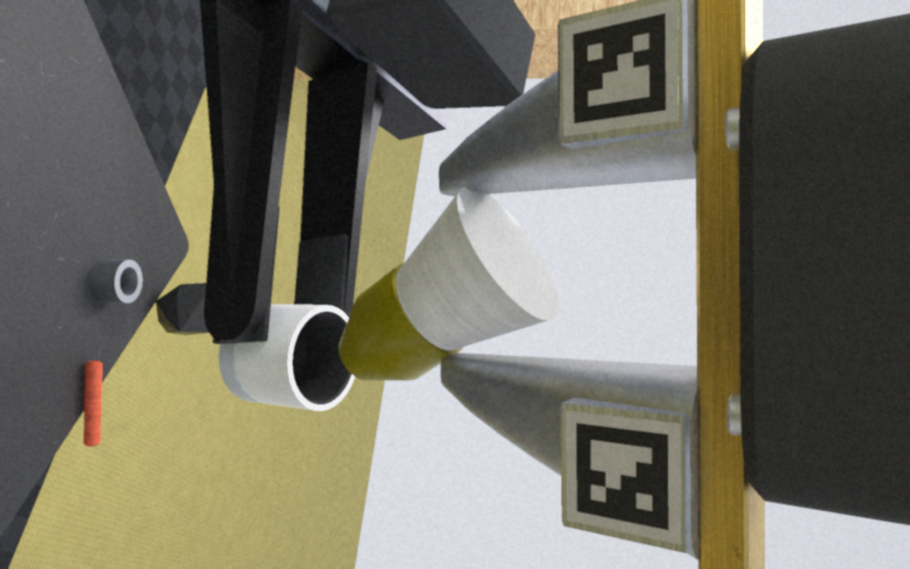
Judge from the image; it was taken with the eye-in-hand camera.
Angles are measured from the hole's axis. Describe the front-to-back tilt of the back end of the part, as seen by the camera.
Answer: Leaning toward the camera
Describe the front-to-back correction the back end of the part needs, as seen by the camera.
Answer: Leaning away from the camera
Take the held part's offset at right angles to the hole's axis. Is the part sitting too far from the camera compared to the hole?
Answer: No
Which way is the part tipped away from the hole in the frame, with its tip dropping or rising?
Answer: dropping
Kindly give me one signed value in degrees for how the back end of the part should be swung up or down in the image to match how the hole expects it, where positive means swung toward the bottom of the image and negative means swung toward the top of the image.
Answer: +31°
